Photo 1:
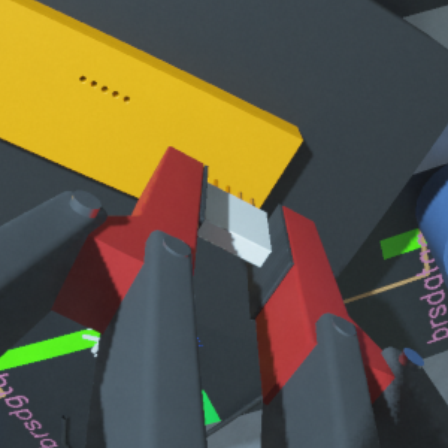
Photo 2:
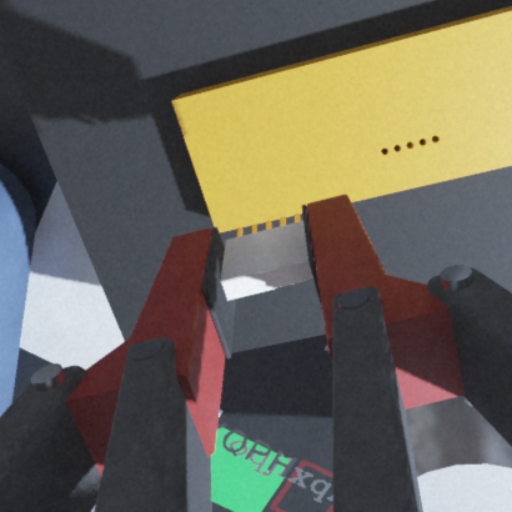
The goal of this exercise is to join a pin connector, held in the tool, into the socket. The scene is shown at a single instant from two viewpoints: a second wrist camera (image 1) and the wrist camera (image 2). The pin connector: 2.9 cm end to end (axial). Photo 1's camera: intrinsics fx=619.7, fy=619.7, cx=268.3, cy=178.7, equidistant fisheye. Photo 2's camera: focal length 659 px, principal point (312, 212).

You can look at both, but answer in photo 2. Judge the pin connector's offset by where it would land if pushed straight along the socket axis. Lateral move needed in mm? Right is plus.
34.5 mm

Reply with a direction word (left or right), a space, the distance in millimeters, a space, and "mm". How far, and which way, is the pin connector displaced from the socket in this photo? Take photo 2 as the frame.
left 34.5 mm

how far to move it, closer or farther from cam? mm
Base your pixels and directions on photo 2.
closer, 12.6 mm

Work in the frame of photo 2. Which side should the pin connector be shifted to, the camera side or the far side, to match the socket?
The camera side, 12.6 mm.

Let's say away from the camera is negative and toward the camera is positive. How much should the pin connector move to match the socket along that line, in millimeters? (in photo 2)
+12.6 mm

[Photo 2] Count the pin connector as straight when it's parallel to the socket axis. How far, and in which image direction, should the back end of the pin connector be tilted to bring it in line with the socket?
7° to the left

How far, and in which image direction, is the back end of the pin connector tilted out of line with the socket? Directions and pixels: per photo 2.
7° to the right

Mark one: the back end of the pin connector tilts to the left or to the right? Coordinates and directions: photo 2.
right
